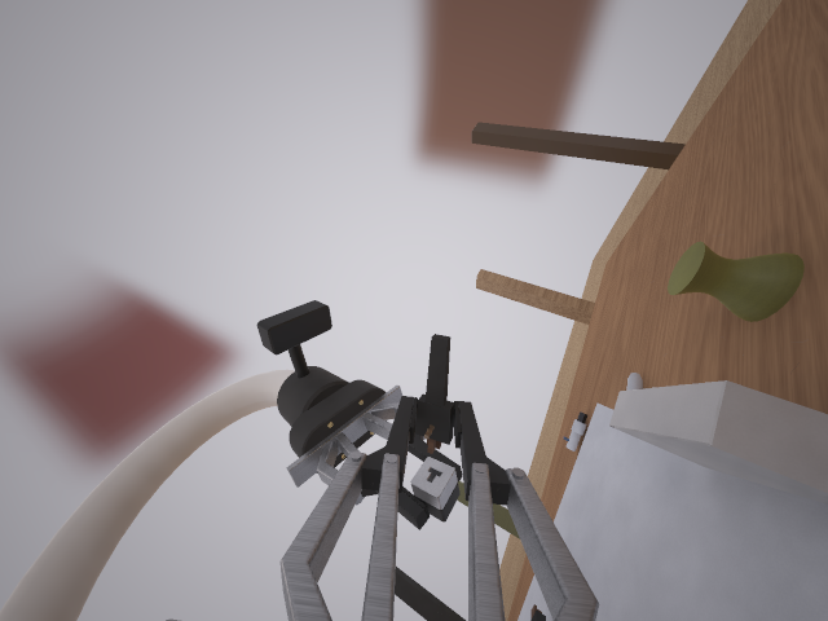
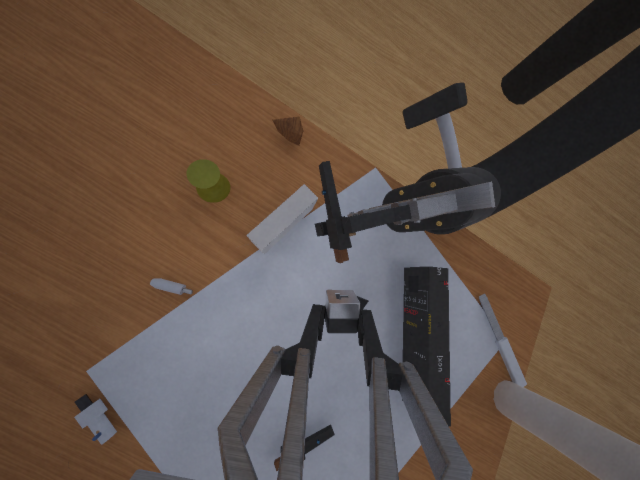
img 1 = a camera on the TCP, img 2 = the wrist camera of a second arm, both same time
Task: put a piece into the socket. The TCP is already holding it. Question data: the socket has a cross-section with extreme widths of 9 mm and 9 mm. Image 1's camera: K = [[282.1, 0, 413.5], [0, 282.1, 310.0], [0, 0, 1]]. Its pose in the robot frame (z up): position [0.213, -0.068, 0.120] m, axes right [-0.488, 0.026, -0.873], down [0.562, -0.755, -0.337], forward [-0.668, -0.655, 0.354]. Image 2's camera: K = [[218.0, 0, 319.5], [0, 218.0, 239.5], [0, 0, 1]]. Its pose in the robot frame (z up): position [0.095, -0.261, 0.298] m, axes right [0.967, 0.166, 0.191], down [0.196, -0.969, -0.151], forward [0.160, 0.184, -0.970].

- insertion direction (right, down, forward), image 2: [-0.05, 0.98, 0.21]
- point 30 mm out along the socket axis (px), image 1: (424, 440)
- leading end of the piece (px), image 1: (432, 448)
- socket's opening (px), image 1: (432, 475)
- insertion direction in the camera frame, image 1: [0.20, 0.91, 0.35]
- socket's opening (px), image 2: (342, 296)
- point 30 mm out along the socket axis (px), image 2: (345, 257)
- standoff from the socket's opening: 25.4 mm
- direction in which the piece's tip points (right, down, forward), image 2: [0.20, 0.98, 0.09]
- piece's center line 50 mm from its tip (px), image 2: (330, 194)
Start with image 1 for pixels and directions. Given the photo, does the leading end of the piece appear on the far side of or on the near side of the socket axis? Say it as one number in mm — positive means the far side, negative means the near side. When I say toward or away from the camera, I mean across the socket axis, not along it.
-3.3
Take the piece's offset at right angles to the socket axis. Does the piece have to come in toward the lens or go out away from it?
out
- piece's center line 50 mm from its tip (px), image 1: (438, 374)
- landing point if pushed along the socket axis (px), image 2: (340, 293)
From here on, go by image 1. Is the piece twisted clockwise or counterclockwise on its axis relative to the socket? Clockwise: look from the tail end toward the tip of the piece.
counterclockwise
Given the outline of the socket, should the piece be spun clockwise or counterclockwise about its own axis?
clockwise
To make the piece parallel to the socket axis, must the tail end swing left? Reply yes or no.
yes
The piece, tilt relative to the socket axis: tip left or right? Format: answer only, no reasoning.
left
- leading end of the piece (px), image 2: (343, 261)
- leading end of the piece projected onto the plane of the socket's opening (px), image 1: (439, 478)
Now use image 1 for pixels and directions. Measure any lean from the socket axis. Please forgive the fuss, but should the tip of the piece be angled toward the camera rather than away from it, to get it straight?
No
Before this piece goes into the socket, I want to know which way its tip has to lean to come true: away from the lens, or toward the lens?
Away from the lens
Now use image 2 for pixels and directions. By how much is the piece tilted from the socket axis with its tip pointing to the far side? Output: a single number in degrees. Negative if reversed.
-5.2
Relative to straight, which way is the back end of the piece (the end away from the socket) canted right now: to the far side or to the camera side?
Far side
